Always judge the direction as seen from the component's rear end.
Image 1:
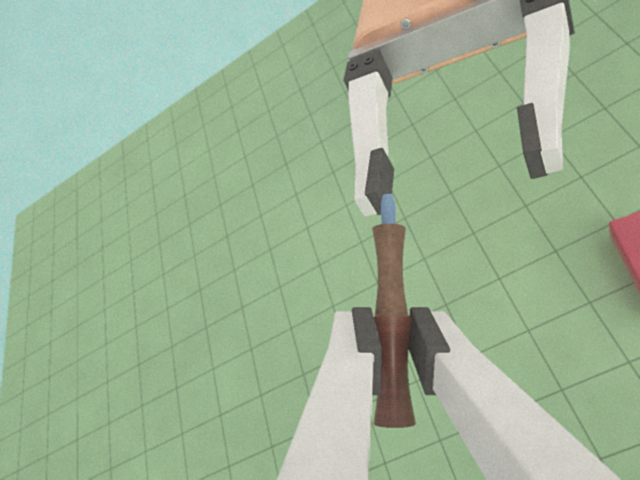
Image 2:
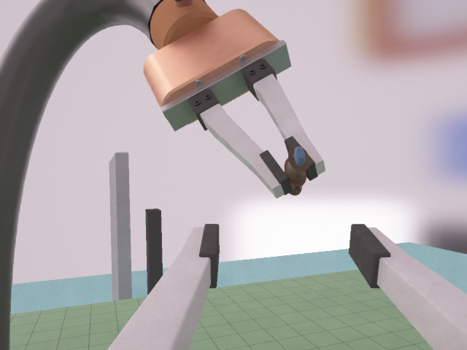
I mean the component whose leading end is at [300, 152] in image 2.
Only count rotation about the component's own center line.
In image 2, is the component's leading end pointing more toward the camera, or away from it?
toward
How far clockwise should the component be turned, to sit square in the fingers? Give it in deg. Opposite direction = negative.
13
